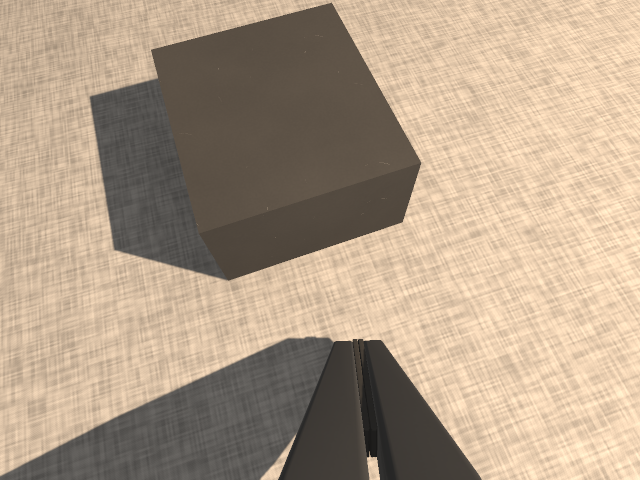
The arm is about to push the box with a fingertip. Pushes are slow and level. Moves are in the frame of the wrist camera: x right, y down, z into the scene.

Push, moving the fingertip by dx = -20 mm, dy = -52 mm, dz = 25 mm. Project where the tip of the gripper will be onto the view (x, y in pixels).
(302, 207)

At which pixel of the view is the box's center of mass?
(281, 139)

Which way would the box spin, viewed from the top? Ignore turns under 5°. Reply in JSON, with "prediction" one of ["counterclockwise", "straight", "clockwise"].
{"prediction": "straight"}

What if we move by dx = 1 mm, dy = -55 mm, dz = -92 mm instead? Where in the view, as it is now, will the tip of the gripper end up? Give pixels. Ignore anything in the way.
(422, 114)

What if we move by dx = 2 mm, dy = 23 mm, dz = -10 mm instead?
(367, 428)
